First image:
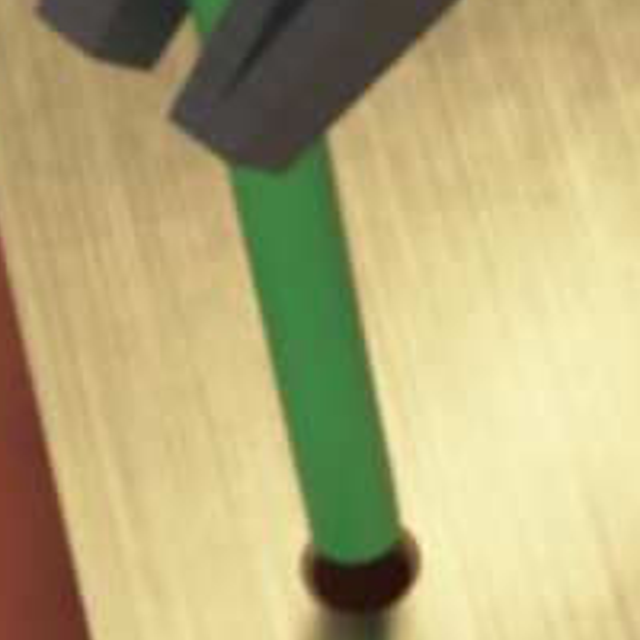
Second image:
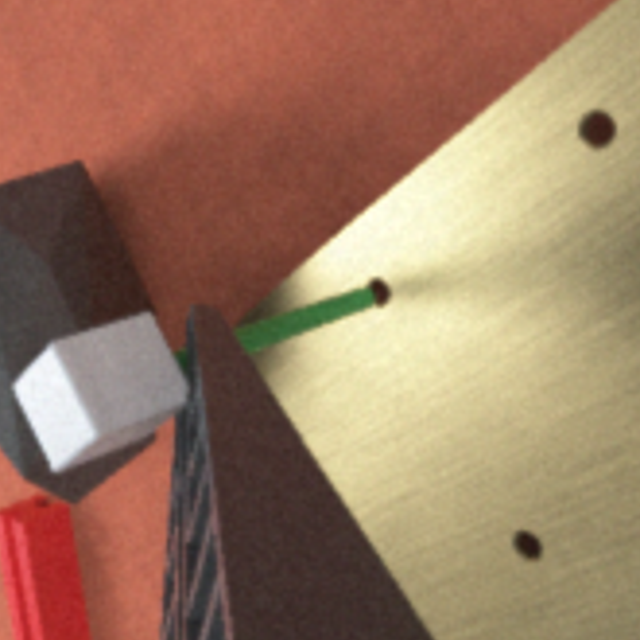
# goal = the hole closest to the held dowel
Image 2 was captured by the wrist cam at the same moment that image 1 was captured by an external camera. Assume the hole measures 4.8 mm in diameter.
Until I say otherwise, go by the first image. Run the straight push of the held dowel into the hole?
Yes. It's lined up and straight, so push it straight in.
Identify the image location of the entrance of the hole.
(360, 564)
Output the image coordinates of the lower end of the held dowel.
(354, 522)
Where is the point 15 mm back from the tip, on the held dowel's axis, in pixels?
(314, 330)
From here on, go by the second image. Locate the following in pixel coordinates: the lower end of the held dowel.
(364, 298)
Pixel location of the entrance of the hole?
(378, 292)
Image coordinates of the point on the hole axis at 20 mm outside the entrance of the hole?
(302, 319)
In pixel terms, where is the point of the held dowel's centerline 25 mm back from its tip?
(266, 333)
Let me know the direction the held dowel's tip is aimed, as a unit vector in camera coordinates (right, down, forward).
[0.76, -0.24, 0.60]
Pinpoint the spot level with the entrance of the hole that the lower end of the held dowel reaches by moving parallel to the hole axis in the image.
(377, 293)
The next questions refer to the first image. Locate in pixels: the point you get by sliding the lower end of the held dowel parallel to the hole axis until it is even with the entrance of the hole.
(363, 566)
